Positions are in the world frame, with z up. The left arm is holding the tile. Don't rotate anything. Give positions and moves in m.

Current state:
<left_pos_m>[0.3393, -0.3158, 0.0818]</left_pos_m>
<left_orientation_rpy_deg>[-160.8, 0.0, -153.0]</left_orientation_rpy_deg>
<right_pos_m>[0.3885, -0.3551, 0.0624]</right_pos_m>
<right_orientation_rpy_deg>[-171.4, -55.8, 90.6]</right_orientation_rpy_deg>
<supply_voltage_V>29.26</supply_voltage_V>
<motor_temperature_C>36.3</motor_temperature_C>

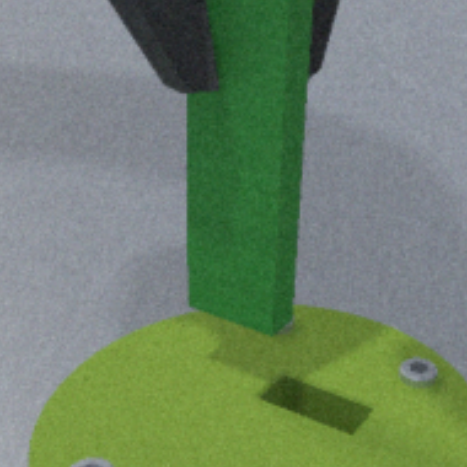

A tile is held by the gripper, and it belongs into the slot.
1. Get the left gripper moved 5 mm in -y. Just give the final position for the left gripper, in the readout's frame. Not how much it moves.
[0.3393, -0.3208, 0.0818]
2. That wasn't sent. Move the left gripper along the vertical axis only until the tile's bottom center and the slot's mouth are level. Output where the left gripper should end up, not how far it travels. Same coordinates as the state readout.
[0.3393, -0.3158, 0.0702]
